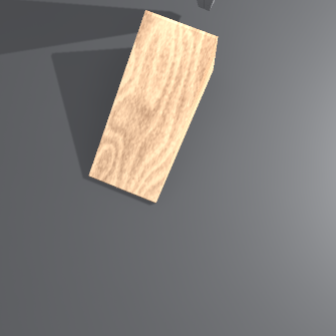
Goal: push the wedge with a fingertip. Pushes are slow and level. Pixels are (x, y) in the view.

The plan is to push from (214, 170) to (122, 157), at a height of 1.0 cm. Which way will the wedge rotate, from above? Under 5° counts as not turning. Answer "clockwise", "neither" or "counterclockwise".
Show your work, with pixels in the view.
In the view, it goes mostly left.
The center of mass is at (160, 93).
The push's line passes below the center of mass.
Pushing left, below the center of mass, turns it clockwise.
Answer: clockwise
